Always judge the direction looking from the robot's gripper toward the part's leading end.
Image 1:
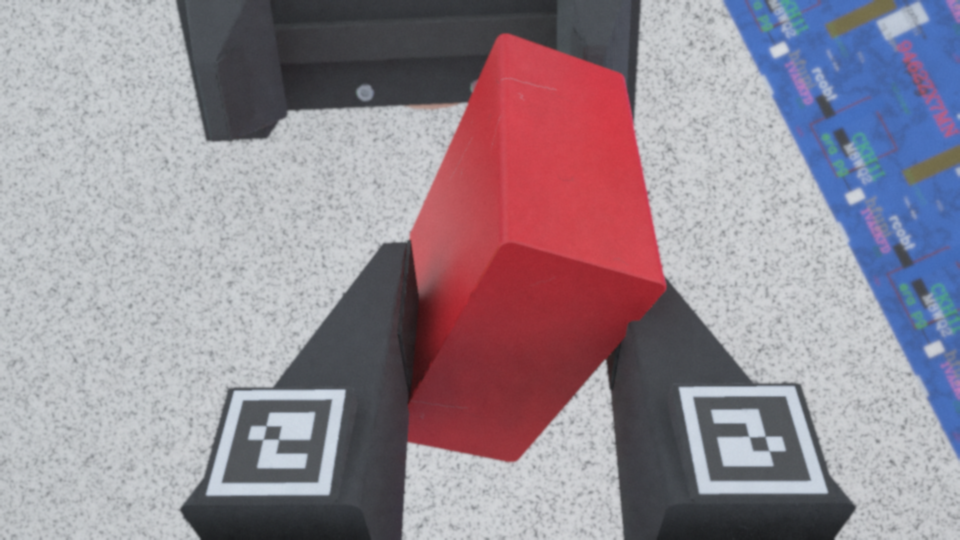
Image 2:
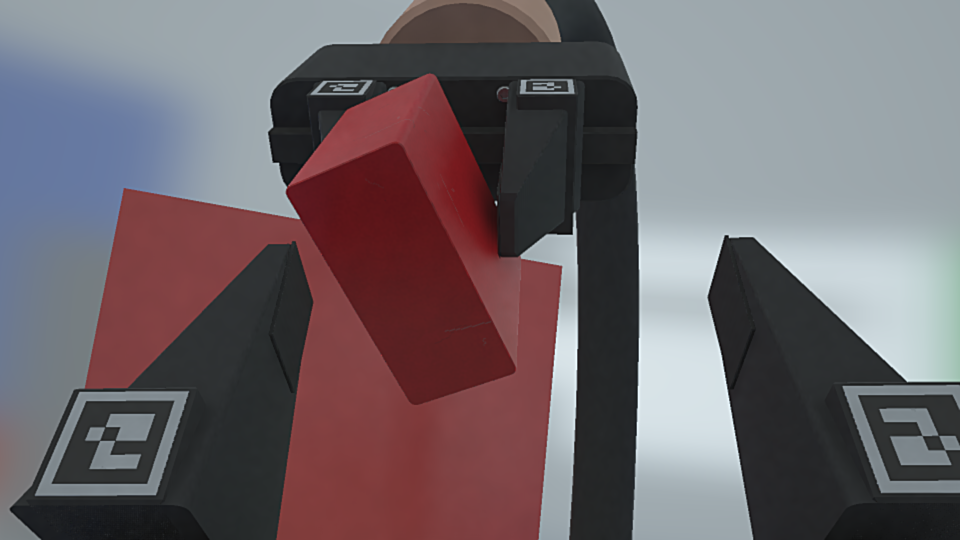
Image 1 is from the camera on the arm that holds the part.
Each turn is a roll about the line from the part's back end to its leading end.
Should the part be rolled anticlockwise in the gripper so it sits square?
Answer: Yes
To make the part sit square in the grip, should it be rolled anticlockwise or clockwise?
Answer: Anticlockwise
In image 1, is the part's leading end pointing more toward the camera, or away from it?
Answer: Away
